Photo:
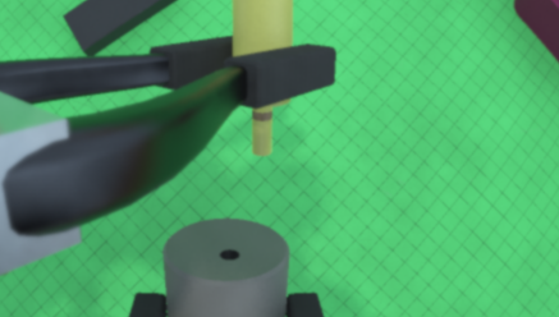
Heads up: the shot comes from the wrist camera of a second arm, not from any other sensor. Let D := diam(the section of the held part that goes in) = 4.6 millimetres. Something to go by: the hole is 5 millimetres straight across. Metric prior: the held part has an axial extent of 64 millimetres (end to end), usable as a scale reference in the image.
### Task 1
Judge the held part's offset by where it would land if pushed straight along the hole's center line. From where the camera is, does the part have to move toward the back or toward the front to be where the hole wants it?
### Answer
front
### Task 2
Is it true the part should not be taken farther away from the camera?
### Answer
Yes
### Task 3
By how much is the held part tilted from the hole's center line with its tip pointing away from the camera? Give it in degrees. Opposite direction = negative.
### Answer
+3
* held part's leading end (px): [261, 152]
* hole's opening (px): [229, 254]
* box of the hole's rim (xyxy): [219, 249, 239, 260]
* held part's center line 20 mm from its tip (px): [262, 68]
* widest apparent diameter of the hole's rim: 20 px
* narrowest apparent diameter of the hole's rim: 11 px
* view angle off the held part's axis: 67°
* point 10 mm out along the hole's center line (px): [229, 219]
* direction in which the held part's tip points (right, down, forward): [0.01, 0.95, 0.32]
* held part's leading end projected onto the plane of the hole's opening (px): [259, 246]
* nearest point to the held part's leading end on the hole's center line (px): [229, 158]
